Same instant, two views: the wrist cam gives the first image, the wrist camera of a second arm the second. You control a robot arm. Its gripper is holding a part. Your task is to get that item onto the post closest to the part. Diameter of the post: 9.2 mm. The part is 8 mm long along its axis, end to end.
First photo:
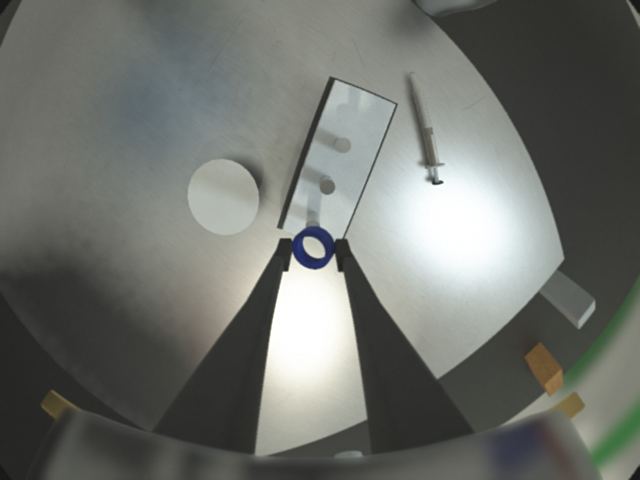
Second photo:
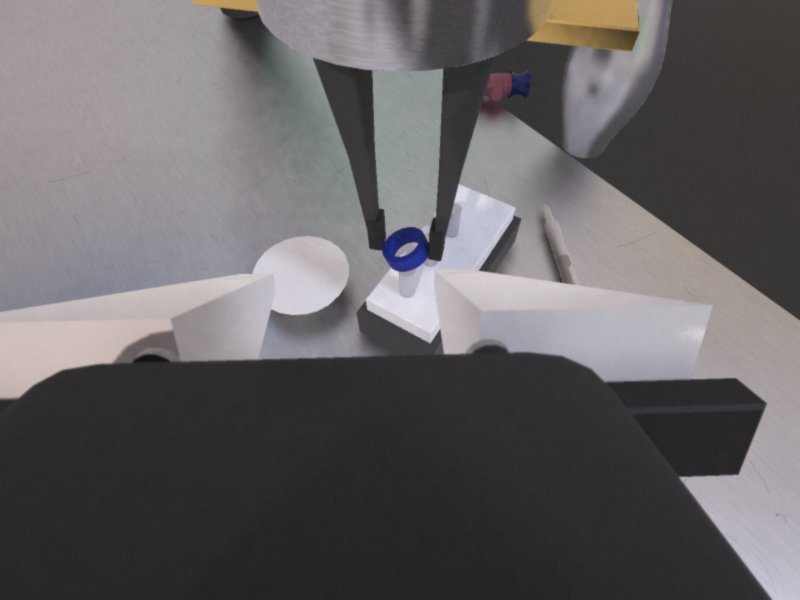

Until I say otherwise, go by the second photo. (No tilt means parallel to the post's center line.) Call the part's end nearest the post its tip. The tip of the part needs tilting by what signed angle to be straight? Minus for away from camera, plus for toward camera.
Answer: -4°

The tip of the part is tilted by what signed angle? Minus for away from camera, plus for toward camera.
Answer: +4°

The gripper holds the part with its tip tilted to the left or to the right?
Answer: The tip is tilted to the right.

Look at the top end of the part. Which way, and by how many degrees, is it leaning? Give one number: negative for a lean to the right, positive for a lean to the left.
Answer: +21°

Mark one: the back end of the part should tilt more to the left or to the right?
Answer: right

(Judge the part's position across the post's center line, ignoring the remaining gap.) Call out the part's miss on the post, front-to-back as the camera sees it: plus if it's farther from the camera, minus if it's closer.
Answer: -4.2 mm

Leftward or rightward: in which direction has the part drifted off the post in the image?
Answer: Rightward

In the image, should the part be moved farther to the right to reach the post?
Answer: No
